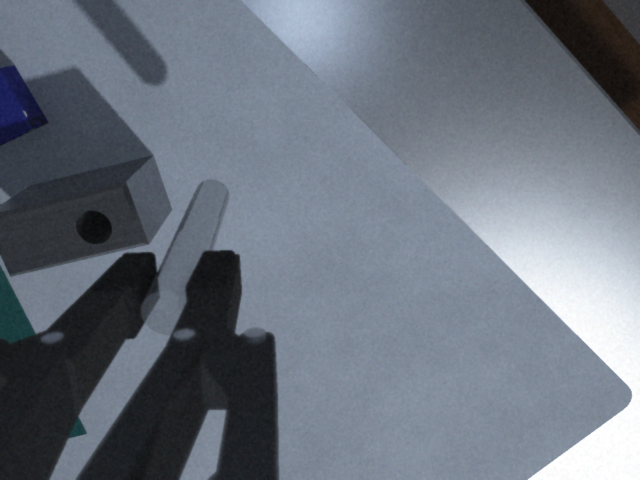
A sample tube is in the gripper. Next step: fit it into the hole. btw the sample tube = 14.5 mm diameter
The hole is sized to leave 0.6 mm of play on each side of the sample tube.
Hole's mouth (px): (94, 227)
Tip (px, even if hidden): (212, 194)
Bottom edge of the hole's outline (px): (96, 244)
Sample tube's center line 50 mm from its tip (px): (193, 243)
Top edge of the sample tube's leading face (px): (211, 180)
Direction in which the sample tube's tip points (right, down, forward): [-0.01, -0.41, 0.91]
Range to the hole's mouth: 28.1 cm
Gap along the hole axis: 2 mm
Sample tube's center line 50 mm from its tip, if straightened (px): (191, 236)
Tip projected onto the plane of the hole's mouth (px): (213, 193)
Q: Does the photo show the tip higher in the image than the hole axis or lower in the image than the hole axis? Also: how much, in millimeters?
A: Higher, 15 mm
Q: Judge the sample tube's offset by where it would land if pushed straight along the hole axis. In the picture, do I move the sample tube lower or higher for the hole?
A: Move it lower in the picture.
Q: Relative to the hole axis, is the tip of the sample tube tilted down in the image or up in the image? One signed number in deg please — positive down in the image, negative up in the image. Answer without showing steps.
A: -3
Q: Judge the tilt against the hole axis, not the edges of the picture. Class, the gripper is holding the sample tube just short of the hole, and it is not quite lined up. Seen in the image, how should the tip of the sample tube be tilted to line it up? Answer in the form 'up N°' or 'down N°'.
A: down 3°
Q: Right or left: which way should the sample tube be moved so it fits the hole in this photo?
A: left
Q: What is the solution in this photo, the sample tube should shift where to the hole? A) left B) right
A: A
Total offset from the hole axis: 55 mm
